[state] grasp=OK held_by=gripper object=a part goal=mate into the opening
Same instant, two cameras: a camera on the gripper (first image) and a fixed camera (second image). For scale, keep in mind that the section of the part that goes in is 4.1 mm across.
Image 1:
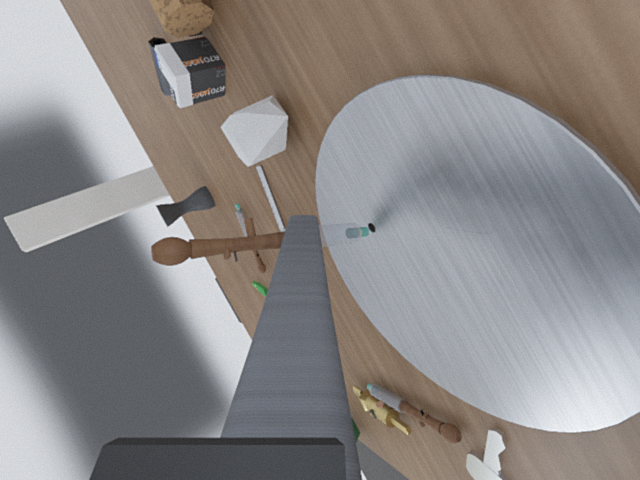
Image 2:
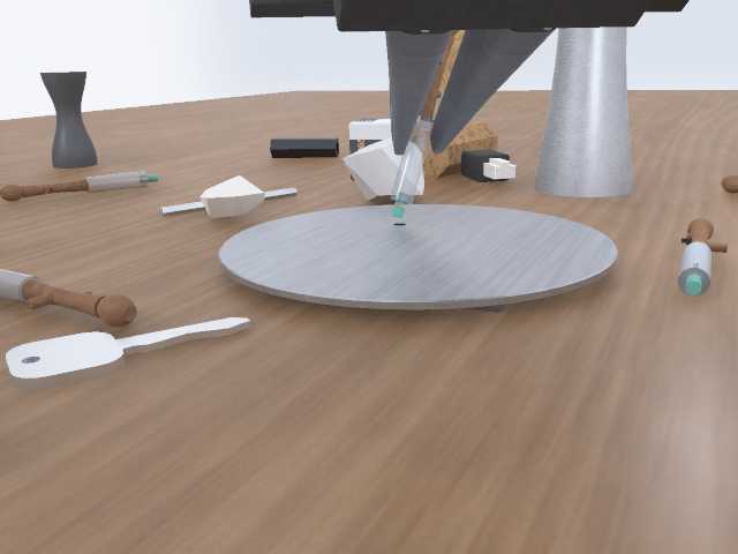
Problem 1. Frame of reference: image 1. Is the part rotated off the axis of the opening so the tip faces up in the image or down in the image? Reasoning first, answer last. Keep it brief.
Tip at (366, 231)
50 mm back along its center line: (249, 243)
If it were straight, that would be at (260, 294)
The difference has a component of 48.1 px up in the image
At about 2.95 px/mm, that's 48.1 / 2.95 = 16.3 mm
Its back end leans asin(16.3 / 50) = 19° that way, so its tip points down in the image
=> down
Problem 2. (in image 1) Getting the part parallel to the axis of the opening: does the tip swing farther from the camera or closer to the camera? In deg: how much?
closer, 11 deg
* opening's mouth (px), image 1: (371, 227)
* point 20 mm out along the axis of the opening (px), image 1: (334, 250)
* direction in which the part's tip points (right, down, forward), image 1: [0.84, -0.09, 0.53]
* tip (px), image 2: (397, 217)
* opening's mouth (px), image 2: (399, 224)
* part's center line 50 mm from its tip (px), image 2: (433, 85)
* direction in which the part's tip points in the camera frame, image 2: [-0.26, 0.96, 0.04]
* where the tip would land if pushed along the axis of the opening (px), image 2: (397, 224)
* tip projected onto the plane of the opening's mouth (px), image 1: (370, 228)
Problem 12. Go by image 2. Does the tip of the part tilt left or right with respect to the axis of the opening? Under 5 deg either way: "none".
left
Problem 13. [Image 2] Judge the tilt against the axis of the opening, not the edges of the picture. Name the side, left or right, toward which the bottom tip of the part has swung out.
left
